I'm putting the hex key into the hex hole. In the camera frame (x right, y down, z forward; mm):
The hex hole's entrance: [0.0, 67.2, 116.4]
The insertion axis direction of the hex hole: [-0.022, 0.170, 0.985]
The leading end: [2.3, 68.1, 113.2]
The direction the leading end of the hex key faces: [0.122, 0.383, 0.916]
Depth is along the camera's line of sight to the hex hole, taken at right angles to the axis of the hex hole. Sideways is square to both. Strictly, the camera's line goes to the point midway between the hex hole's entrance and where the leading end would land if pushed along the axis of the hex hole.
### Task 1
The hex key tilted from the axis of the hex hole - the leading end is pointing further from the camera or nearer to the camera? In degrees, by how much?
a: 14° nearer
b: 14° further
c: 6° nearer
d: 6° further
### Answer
b
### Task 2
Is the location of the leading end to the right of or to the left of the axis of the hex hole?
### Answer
right
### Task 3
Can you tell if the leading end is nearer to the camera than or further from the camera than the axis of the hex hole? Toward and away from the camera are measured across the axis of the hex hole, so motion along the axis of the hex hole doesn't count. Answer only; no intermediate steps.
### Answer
further
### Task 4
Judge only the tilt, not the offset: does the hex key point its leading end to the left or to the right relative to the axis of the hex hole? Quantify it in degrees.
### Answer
right, 7°
